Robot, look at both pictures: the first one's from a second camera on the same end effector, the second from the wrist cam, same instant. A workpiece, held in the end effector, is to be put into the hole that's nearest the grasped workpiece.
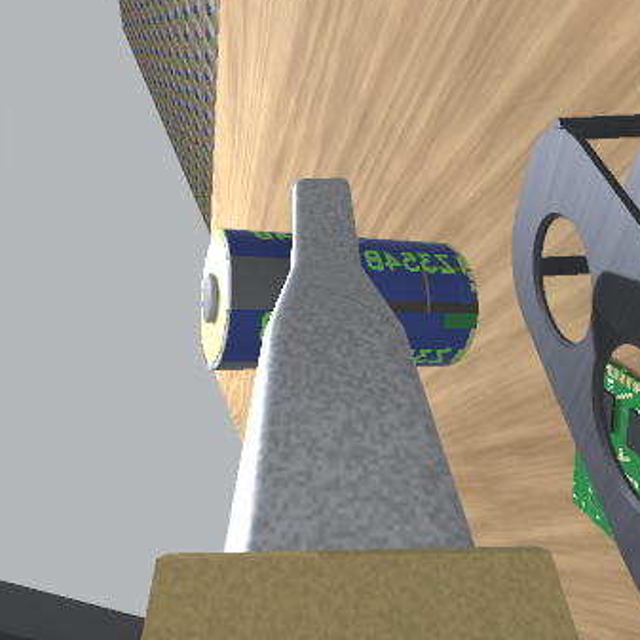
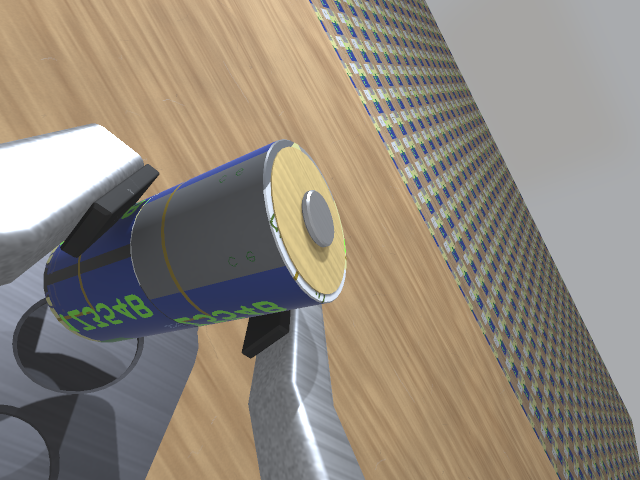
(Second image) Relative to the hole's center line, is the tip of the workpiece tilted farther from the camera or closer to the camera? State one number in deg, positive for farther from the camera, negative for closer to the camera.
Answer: +11

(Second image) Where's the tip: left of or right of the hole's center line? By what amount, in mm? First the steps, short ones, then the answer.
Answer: Tip at (115, 281), hole at (87, 336)
Gap along the axis ≈ 24.8 mm
Pushed straight in, it lands at (66, 333)
Its miss has a component of 17.6 px left
Scale that way ≈ 4.3 px/mm
Offset = 17.6 / 4.3 = 4.1 mm
Answer: 4.1 mm left

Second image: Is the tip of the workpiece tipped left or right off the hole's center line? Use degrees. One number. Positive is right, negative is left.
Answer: -18

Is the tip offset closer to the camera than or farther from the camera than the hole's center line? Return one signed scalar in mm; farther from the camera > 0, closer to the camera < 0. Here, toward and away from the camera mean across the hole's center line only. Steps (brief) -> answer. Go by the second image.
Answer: The second image: tip at (115, 281), hole at (87, 336)
The first image: tip at (442, 303), hole at (558, 279)
Let g be the gap along the axis, d the offset away from the second image's camera, and s the offset to the right in the second image
s ≈ -4.1 mm
In the second image it looks 11.3 mm out along the axis: 0.53 g + 0.85 d + 0.03 s = 11.3
In the first image it looks 23.6 mm out along the axis: 0.92 g + 0.25 d - 0.29 s = 23.6
Solving: g = 24.9 mm, d = -2.1 mm
Answer: -2.1
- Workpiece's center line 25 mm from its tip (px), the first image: (335, 300)
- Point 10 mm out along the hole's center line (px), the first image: (511, 281)
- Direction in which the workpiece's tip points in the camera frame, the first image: [0.94, 0.09, 0.33]
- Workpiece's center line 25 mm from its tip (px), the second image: (198, 255)
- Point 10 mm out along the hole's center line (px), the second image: (105, 318)
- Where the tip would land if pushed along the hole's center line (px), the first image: (557, 298)
